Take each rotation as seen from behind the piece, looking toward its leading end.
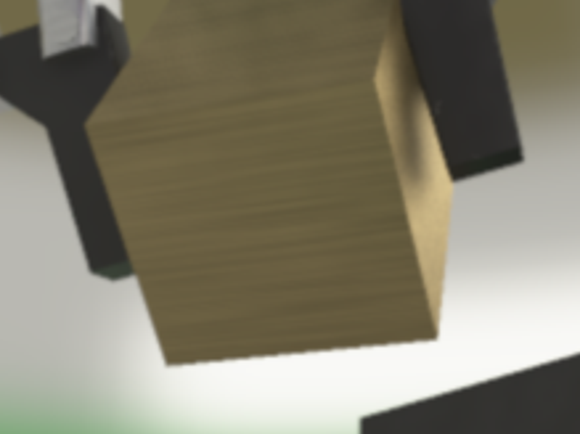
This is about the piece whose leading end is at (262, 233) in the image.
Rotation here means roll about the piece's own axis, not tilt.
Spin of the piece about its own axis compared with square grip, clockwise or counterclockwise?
Counterclockwise
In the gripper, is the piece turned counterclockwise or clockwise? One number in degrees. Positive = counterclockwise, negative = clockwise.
+5
